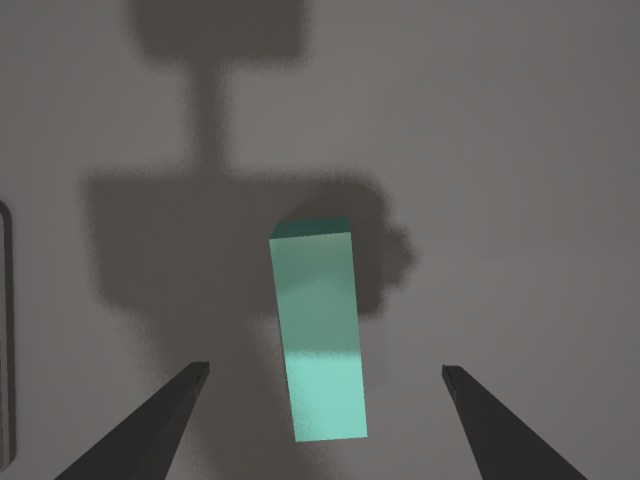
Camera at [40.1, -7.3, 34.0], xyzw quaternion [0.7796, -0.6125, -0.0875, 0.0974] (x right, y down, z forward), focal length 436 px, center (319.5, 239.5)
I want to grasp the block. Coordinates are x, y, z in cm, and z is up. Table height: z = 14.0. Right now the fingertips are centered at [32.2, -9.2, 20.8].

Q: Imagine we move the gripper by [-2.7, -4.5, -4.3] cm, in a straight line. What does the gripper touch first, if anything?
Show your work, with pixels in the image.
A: Path of the gripper's tip: [325, 368] to [407, 390]
Height above the table: 6.8 cm to 2.5 cm
After 5.7 cm, a finger hits the block at [306, 390].
Answer: The block
